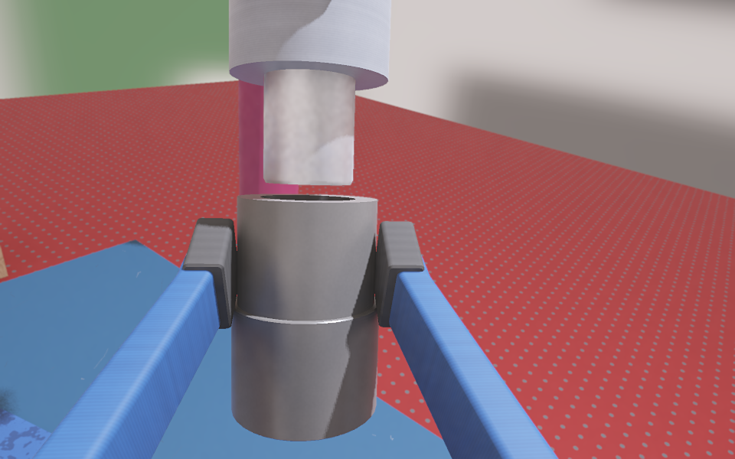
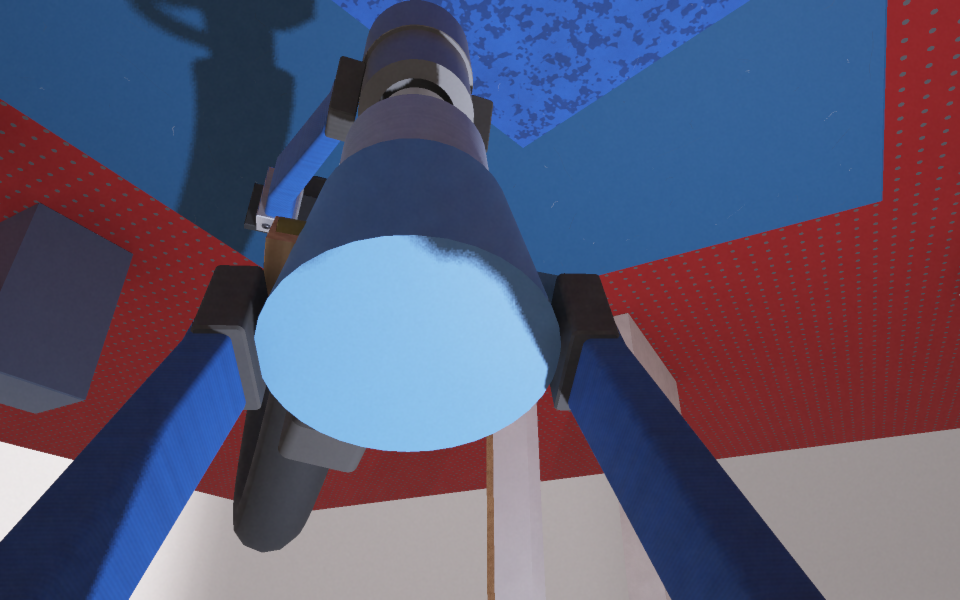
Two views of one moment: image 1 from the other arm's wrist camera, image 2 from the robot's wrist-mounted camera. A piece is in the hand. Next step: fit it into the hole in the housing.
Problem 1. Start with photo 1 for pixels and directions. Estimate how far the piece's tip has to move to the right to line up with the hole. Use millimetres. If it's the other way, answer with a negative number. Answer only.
0.0
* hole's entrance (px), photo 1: (308, 197)
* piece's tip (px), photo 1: (308, 183)
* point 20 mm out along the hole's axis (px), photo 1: (309, 122)
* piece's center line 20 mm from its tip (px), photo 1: (309, 107)
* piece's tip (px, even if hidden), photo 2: (416, 122)
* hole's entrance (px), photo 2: (416, 117)
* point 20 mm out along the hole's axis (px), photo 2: (415, 145)
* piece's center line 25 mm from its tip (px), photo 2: (415, 159)
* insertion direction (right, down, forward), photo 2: [-0.07, -0.65, 0.76]
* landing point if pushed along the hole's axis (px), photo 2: (416, 117)
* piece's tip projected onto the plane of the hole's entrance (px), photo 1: (308, 197)
